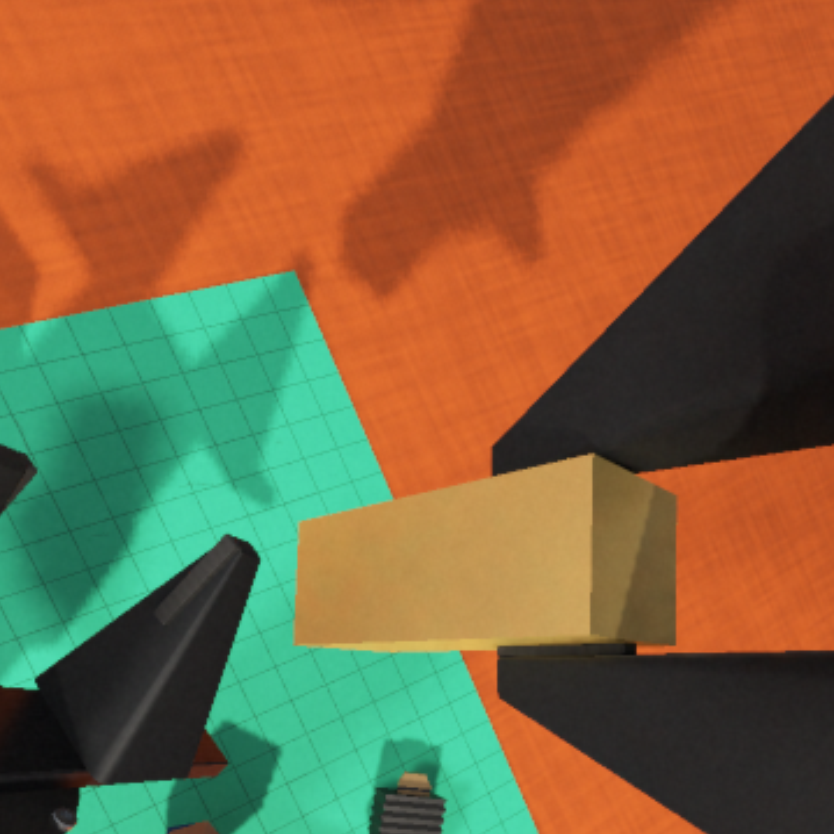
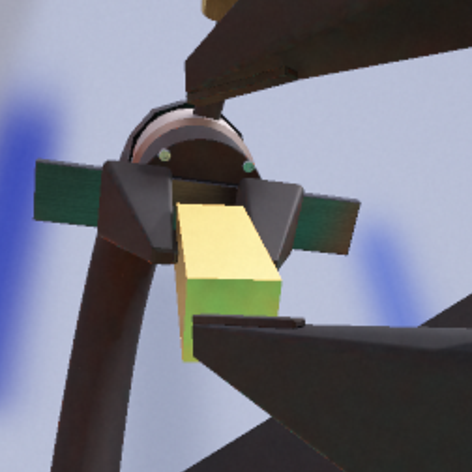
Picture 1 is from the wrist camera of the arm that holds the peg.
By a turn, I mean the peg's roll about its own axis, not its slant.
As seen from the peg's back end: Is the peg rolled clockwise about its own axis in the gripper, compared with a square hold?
yes

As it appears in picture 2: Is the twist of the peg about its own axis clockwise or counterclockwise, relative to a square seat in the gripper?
counterclockwise
